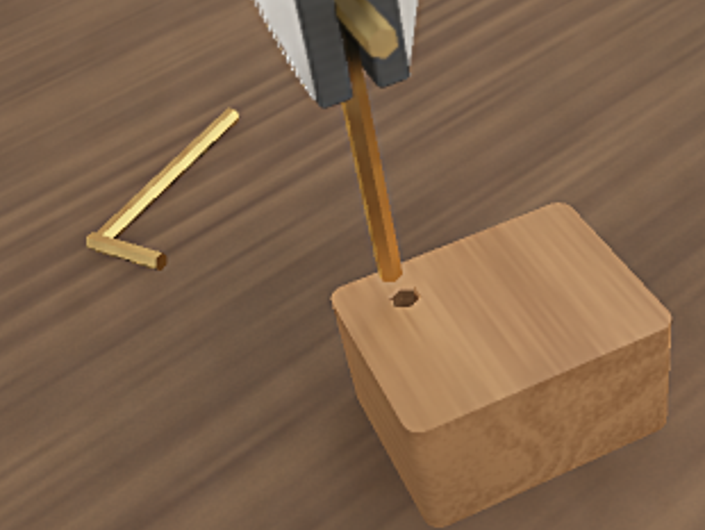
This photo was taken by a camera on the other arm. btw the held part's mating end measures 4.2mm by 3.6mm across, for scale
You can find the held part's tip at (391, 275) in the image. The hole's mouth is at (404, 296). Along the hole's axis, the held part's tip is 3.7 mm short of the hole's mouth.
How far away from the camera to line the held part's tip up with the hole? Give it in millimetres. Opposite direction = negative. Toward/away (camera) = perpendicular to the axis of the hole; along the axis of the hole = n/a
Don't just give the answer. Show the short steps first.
Tip at (391, 275), hole at (404, 296)
Gap along the axis ≈ 3.7 mm
Pushed straight in, it lands at (394, 291)
Its miss has a component of 7.0 px further from the camera
Scale that way ≈ 3.96 px/mm
Offset = 7.0 / 3.96 = 1.8 mm
=> -1.8

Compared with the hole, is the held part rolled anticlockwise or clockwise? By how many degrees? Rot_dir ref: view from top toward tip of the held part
Hard to tell from this view: somewhere between 8° clockwise and 25° anticlockwise. A closer look or another angle would help.

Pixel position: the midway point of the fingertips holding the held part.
(352, 76)

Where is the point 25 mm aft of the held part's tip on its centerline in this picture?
(366, 155)

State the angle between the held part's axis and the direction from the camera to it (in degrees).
48°

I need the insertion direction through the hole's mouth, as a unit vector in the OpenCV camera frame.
[0.13, 0.70, 0.70]

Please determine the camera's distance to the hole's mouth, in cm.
18.1 cm

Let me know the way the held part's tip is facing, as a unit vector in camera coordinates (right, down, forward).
[0.13, 0.70, 0.70]

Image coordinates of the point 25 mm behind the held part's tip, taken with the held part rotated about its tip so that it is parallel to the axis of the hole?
(366, 155)
